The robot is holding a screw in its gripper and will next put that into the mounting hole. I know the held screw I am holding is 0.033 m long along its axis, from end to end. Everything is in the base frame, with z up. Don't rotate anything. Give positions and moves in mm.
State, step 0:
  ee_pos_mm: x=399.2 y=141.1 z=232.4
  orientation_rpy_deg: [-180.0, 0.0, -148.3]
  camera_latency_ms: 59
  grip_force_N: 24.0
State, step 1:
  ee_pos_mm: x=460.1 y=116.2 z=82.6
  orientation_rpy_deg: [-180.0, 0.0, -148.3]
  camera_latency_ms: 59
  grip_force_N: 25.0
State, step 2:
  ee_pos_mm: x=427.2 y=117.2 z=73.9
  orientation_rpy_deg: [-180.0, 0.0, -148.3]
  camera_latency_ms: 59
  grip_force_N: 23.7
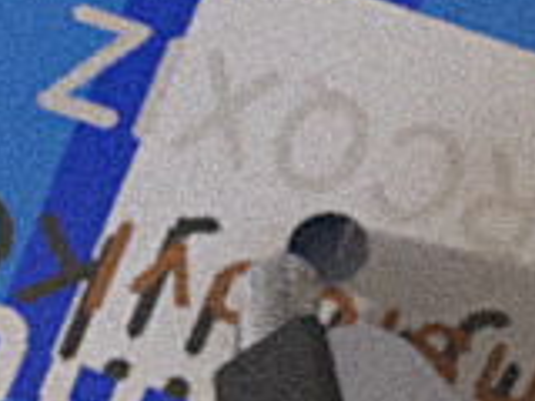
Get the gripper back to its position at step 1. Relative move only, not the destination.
x=32.9 y=-1.0 z=8.7
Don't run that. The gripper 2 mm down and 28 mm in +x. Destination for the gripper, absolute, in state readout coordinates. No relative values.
x=455.2 y=117.2 z=71.9
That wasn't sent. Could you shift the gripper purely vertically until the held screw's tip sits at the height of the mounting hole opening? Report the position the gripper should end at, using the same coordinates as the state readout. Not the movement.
x=427.2 y=117.2 z=69.1
